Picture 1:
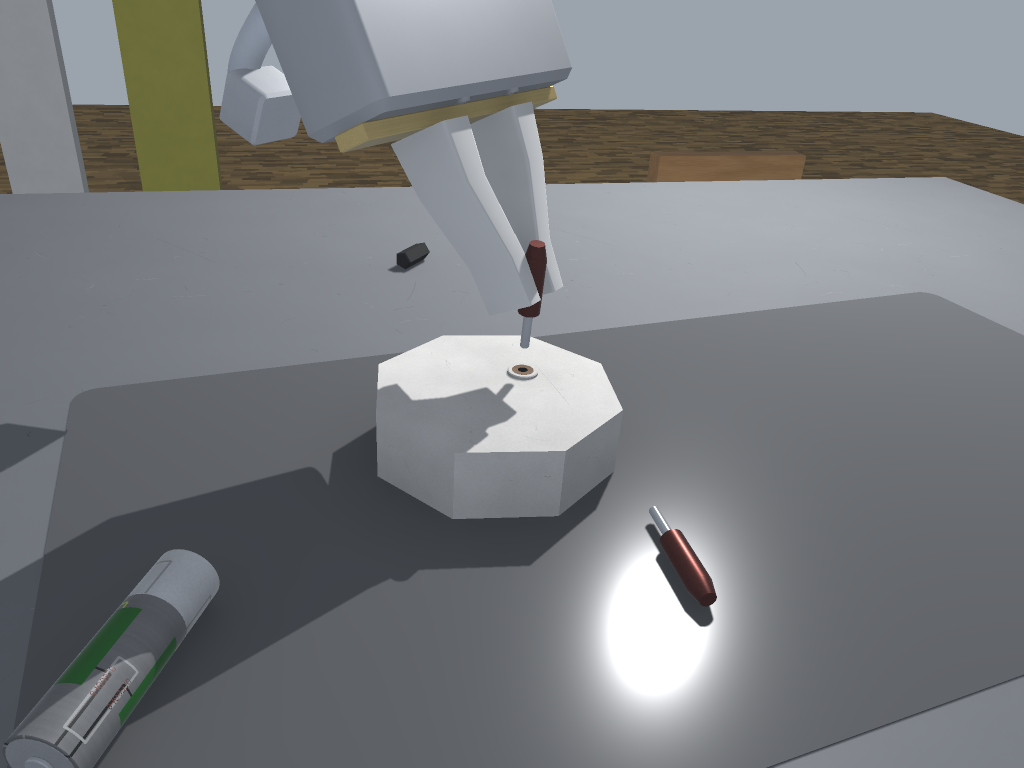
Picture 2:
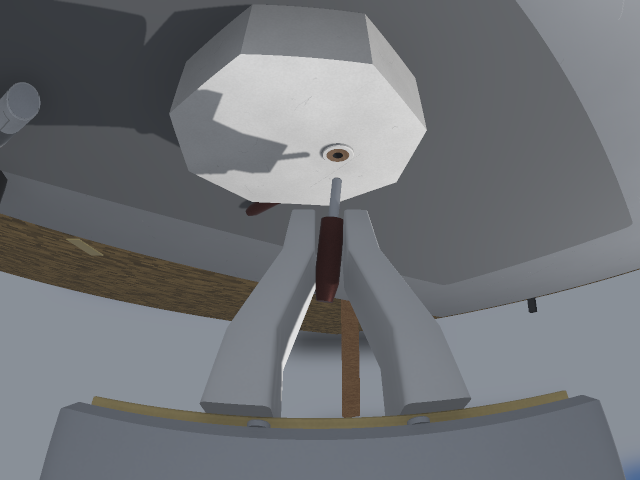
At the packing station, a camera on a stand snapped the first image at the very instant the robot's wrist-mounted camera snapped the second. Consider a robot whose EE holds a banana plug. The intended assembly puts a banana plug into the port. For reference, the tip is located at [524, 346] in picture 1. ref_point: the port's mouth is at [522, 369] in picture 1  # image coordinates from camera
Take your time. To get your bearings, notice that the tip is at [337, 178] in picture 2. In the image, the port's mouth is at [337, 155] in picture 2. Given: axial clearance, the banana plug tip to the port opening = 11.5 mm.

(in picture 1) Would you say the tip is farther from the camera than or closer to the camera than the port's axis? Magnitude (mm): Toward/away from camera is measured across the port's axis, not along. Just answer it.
closer, 1 mm
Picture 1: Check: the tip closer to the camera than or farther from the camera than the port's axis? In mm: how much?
closer, 1 mm
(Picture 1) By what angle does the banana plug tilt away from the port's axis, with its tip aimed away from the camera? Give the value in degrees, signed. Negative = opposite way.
8
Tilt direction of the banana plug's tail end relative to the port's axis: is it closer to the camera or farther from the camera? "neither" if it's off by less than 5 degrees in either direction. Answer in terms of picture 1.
closer
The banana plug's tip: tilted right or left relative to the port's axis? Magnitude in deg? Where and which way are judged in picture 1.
left, 2 degrees
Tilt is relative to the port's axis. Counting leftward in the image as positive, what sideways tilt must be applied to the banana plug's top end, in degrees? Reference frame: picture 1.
2°
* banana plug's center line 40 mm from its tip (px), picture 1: [534, 265]
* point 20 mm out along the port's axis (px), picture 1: [525, 328]
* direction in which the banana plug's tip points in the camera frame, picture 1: [-0.09, 0.80, 0.60]
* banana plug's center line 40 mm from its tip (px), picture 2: [327, 275]
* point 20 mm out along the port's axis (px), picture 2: [339, 196]
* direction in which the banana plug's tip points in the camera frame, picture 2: [0.11, -0.95, 0.28]
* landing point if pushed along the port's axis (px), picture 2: [336, 155]
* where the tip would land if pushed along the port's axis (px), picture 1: [522, 370]
